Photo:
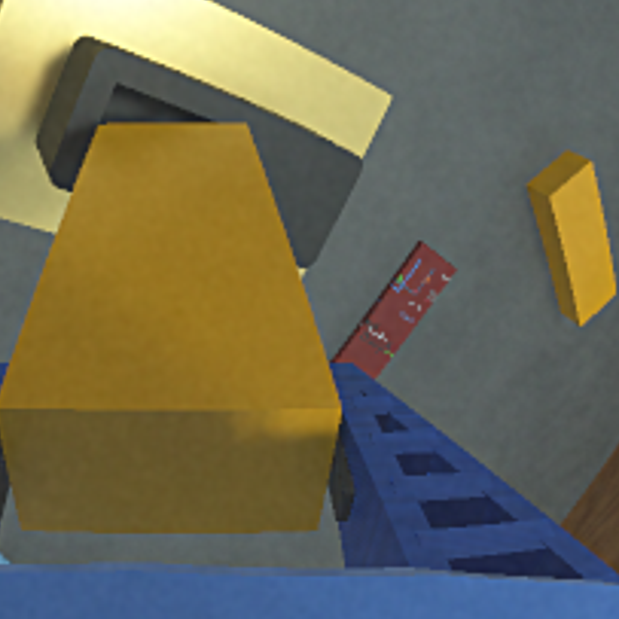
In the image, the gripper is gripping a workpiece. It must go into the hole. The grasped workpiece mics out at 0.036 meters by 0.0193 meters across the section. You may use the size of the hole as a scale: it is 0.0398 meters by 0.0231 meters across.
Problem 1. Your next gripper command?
Tilt the workpiece's back end 17 degrees right, pivoting on its leading end. Twist it 25 degrees clockwise, as seen from its back end. Move the workpiece 2 mm right. Then slide it straight in.
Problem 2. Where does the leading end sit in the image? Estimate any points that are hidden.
(173, 160)
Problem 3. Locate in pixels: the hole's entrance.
(167, 148)
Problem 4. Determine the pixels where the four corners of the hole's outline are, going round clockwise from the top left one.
(116, 82), (248, 135), (213, 209), (82, 165)
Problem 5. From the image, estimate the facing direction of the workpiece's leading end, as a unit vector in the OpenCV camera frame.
[0.00, -0.53, 0.85]
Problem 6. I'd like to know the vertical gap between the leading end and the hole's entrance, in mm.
12
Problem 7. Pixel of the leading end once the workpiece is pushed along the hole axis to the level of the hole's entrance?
(160, 148)
